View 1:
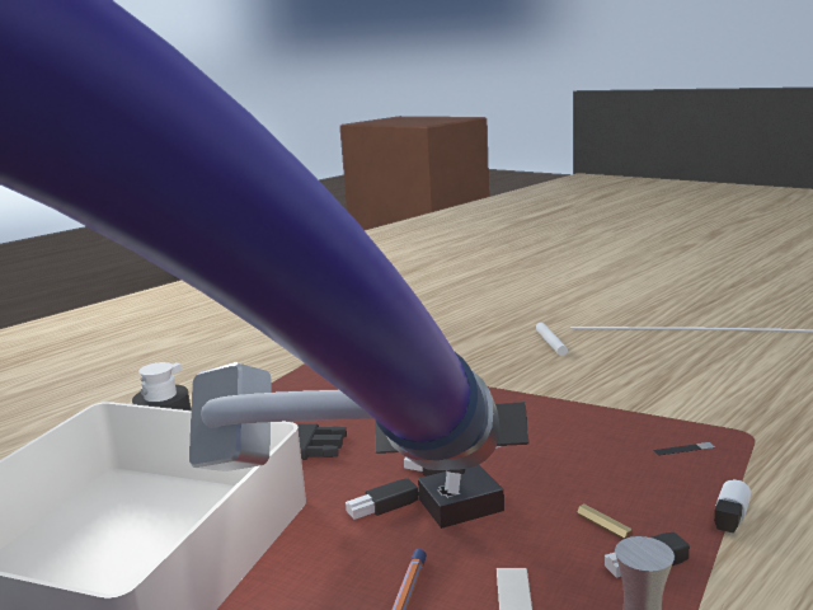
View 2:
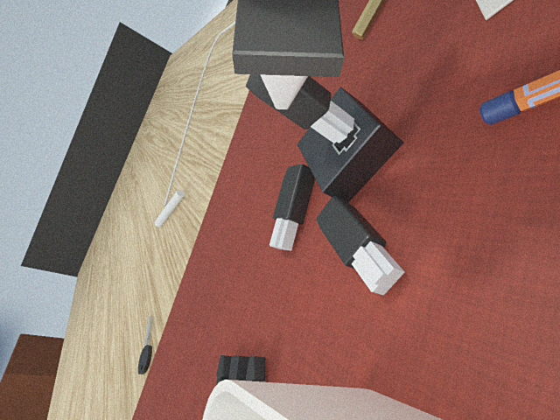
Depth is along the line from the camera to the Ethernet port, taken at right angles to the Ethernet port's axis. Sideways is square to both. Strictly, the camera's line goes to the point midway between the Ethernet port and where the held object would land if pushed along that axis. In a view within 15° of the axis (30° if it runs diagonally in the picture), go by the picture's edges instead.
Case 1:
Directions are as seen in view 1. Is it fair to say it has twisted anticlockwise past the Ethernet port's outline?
No
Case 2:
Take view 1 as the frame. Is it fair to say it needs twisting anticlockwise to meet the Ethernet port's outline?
Yes
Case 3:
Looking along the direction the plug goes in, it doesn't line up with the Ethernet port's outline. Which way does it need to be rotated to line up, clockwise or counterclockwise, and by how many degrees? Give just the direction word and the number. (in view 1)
counterclockwise 28
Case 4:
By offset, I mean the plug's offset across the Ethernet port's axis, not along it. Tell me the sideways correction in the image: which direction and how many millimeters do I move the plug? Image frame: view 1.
Left, 2.8 mm
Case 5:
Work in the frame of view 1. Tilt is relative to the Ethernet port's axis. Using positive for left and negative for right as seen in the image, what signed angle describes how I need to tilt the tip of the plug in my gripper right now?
-9°
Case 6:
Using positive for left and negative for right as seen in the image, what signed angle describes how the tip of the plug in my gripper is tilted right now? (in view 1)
9°
